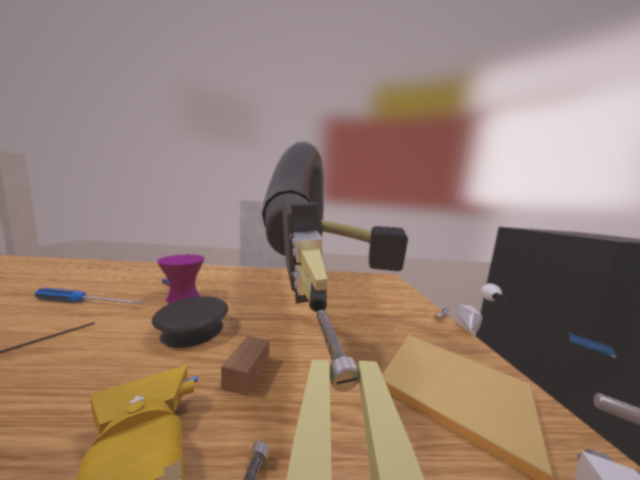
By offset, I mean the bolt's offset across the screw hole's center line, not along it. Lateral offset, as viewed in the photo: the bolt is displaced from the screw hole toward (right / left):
Right

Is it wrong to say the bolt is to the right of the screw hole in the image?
No

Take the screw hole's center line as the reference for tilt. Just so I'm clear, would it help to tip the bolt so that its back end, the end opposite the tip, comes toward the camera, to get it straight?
No

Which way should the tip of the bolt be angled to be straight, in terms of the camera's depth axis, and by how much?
Toward the camera, 6°

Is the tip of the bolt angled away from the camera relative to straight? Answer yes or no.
yes

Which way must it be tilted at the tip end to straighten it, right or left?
right

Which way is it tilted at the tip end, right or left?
left

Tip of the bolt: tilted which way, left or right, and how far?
14° to the left
